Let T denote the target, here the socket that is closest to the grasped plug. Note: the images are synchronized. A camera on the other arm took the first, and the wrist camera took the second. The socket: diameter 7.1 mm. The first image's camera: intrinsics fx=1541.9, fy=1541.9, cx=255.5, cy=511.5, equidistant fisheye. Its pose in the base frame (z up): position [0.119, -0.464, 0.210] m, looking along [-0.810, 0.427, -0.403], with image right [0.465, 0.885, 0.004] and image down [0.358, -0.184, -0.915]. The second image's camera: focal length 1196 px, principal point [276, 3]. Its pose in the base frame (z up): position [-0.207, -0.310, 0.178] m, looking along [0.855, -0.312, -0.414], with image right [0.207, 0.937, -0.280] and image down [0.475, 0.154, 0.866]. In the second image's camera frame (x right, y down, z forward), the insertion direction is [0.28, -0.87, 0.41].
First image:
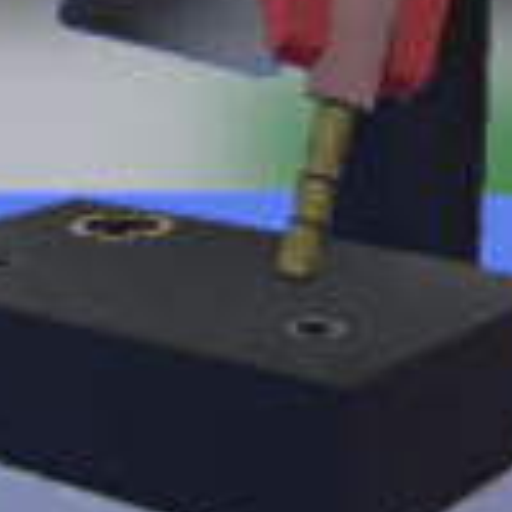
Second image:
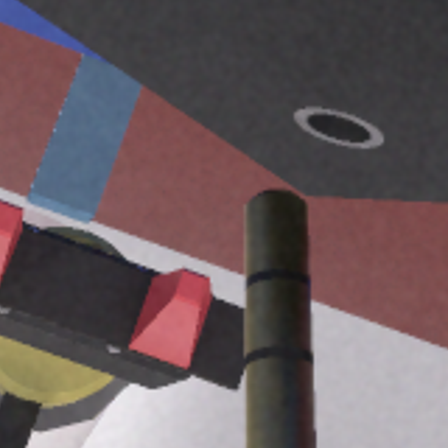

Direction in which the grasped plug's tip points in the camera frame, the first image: [-0.24, 0.96, 0.15]
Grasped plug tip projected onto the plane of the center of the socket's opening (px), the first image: [292, 331]
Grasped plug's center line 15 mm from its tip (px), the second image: [279, 342]
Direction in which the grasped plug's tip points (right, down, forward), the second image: [-0.02, -0.81, 0.59]
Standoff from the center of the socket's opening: 8.9 mm
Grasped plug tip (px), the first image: [293, 279]
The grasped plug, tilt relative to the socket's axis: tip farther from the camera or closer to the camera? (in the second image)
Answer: Farther
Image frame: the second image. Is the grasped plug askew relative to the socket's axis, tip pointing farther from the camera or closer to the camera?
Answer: Farther
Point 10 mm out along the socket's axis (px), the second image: [313, 218]
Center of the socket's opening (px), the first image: [315, 328]
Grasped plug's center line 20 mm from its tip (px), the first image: [322, 161]
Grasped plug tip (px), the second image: [276, 198]
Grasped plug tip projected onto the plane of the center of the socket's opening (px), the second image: [300, 119]
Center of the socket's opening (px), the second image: [338, 127]
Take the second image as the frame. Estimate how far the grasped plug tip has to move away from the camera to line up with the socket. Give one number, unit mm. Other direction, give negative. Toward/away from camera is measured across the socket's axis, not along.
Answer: -0.9
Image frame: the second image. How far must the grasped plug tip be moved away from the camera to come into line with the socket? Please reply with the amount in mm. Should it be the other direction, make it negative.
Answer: -0.9
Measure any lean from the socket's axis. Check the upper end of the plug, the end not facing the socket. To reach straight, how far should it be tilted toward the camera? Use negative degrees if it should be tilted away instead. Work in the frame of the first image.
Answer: 15°
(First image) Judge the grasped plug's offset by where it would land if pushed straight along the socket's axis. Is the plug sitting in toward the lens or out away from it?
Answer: in
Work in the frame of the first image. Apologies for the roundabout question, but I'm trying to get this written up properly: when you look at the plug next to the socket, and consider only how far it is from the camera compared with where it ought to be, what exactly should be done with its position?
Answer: Move it farther from the camera
